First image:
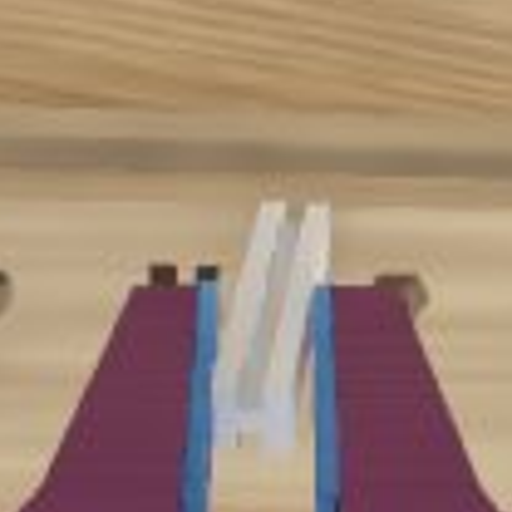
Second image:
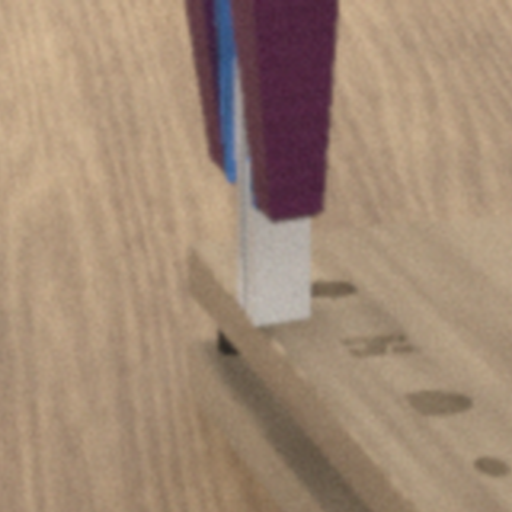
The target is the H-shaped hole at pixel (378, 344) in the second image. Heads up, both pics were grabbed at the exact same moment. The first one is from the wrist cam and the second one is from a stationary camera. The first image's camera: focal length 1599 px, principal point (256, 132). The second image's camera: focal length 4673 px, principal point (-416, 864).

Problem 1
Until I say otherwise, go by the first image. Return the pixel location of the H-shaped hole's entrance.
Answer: (184, 294)
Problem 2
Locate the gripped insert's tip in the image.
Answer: (295, 232)
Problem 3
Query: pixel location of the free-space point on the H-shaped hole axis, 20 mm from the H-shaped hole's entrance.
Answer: (181, 410)
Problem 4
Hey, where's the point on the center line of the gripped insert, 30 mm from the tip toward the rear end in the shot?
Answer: (256, 395)
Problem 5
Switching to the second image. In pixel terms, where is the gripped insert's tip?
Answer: (273, 309)
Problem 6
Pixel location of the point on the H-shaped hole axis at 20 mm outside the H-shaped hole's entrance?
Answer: (380, 190)
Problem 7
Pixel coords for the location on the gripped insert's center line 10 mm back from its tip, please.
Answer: (273, 238)
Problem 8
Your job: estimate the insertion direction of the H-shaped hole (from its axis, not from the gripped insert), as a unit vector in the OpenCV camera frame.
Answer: [0.05, 0.91, 0.40]
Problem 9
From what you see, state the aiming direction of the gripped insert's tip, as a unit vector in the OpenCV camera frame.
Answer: [0.09, 0.83, 0.55]
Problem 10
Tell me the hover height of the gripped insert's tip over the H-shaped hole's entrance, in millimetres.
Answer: 1.9 mm
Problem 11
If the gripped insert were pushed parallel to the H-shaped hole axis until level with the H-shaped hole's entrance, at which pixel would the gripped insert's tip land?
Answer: (273, 323)
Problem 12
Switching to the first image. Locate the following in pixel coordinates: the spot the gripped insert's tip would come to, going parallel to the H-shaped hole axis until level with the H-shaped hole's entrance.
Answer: (294, 222)
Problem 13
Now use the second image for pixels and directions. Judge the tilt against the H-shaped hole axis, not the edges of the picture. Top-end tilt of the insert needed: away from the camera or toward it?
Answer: The top end needs tilting 10.2° away from the camera.
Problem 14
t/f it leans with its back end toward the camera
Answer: true
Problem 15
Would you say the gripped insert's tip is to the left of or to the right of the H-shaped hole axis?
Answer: left
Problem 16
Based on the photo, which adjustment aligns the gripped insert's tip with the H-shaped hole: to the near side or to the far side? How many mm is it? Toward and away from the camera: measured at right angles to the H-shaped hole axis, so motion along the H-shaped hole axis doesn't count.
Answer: near side, 9.0 mm
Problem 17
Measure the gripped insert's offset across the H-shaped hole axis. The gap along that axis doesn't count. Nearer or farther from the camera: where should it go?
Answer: nearer
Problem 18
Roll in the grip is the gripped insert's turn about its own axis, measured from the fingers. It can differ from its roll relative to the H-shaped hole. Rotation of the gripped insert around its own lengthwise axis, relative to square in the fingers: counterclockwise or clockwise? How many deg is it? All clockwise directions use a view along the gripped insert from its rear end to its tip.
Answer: clockwise, 0.2°
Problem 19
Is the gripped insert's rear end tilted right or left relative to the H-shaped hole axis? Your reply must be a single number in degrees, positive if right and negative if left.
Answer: -0.4
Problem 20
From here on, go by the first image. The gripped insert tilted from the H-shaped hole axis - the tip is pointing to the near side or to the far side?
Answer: far side
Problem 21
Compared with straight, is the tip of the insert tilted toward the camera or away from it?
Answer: The tip is tilted 3.5° away from the camera.
